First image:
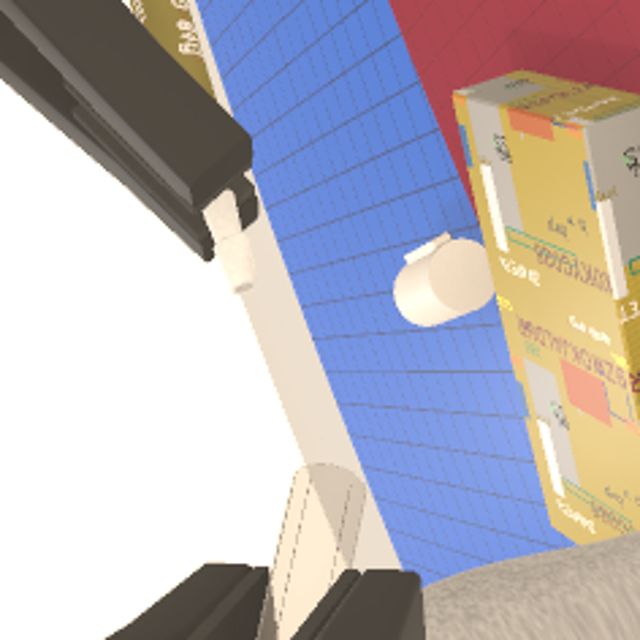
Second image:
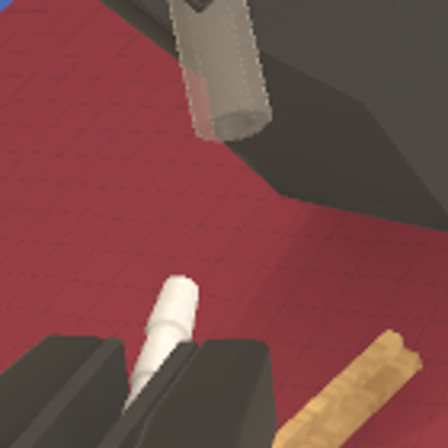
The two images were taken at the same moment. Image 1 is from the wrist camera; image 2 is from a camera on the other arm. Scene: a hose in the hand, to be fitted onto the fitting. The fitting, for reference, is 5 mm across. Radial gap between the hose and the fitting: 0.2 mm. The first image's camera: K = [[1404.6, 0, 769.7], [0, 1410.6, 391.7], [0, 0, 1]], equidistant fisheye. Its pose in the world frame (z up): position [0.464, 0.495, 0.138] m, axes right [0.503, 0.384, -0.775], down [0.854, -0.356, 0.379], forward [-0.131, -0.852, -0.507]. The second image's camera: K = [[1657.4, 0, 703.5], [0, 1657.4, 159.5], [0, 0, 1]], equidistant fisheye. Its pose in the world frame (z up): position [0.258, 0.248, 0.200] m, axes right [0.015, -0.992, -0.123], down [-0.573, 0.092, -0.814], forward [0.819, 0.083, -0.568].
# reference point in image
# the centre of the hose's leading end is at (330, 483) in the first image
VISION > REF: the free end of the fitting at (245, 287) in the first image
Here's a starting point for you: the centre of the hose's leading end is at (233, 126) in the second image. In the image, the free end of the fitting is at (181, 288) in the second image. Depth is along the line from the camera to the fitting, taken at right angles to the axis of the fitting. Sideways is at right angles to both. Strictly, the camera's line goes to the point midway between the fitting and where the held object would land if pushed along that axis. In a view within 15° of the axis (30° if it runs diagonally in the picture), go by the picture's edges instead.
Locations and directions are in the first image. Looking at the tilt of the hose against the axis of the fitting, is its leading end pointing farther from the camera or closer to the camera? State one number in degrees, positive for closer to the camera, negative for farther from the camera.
-22
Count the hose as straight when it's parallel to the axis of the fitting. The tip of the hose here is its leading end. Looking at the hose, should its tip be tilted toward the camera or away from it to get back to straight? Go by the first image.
toward
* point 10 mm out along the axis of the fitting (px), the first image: (267, 353)
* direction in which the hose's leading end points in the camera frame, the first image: [0.01, -0.79, 0.61]
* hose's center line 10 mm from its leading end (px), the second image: (218, 54)
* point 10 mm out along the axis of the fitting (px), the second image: (201, 225)
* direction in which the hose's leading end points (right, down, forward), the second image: [0.30, 0.91, -0.28]
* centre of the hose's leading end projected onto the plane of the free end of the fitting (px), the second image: (179, 301)
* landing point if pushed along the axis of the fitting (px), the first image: (259, 280)
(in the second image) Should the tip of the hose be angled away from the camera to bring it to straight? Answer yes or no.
no
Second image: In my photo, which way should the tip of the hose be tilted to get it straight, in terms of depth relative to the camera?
Toward the camera
